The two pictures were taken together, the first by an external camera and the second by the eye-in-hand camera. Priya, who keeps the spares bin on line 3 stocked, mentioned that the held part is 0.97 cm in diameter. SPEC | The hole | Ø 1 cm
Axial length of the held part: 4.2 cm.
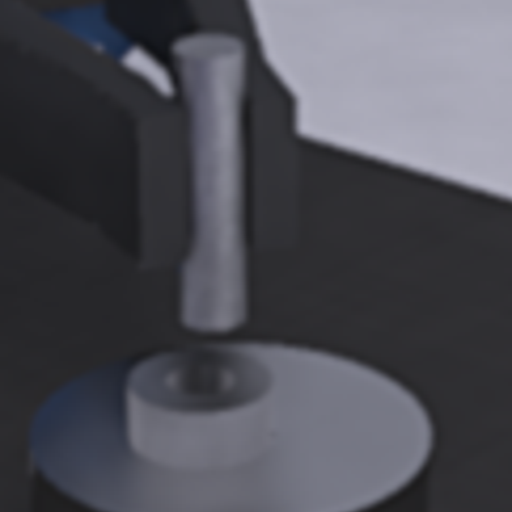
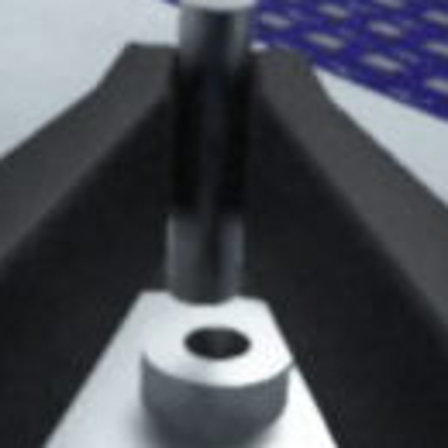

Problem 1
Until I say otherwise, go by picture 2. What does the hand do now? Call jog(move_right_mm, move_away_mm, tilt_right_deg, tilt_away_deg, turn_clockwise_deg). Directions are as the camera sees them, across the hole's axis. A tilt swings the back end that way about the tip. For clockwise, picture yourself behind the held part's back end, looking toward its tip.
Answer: jog(2.5, 1.3, 0, 0, 0)
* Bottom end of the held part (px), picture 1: (212, 316)
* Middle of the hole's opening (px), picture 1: (200, 380)
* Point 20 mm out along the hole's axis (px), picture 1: (198, 257)
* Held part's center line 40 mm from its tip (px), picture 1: (209, 61)
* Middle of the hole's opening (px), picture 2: (217, 343)
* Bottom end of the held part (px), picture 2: (202, 289)
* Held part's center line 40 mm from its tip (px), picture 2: (217, 14)
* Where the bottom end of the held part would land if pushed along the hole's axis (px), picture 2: (199, 346)
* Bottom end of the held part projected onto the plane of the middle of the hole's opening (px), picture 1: (213, 373)
